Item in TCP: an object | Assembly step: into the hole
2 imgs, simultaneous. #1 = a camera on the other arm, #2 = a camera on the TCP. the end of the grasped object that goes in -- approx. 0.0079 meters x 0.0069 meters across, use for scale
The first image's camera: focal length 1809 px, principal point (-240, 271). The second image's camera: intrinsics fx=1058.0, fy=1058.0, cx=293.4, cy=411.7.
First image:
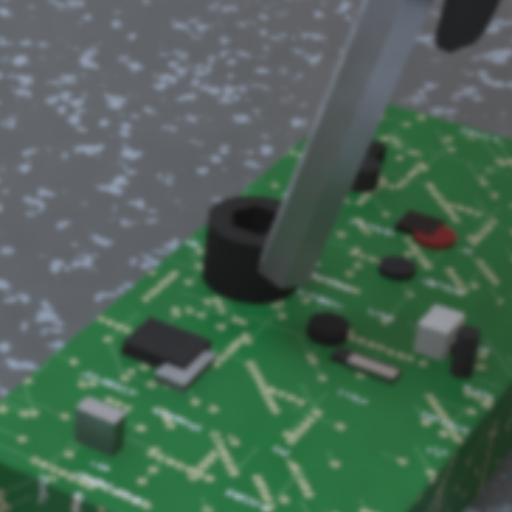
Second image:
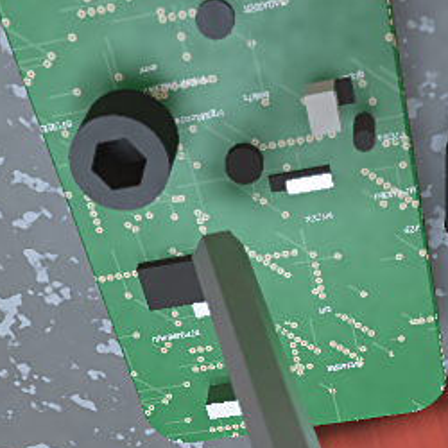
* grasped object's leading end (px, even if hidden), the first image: (284, 269)
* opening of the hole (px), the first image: (257, 220)
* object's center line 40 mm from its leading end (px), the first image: (368, 69)
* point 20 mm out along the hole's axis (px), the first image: (271, 102)
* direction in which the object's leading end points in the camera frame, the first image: [-0.03, 0.62, 0.78]
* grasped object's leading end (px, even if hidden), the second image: (217, 249)
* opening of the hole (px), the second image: (118, 164)
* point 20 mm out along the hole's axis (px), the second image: (90, 229)
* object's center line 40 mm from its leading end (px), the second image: (283, 440)
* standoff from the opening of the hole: 3.0 mm
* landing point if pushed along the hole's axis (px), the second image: (219, 240)
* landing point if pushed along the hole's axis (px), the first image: (282, 287)
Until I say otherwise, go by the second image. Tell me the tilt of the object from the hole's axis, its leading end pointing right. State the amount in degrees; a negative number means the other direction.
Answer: -19
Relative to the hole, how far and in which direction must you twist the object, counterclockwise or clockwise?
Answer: Twist it 8° counterclockwise.
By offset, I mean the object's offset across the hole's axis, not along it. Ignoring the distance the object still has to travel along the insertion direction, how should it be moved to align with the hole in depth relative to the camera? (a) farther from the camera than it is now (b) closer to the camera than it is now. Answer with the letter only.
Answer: b
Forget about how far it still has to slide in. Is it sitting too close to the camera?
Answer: No
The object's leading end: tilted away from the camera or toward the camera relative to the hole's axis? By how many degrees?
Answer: toward, 1°
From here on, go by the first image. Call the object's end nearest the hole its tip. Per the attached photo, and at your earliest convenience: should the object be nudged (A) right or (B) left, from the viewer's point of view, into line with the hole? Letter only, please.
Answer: B
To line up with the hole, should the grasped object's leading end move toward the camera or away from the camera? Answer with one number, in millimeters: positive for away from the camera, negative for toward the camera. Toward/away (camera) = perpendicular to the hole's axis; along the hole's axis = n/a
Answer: 17.6
